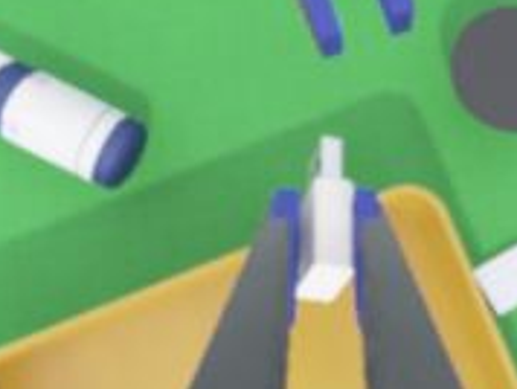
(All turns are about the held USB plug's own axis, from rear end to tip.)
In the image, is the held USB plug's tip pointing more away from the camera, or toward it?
Away

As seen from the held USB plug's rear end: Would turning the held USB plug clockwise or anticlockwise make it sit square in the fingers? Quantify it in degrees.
Anticlockwise, 16 degrees

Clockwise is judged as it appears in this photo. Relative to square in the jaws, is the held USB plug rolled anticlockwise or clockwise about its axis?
Clockwise

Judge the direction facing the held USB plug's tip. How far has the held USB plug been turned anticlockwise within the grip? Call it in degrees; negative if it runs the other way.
16
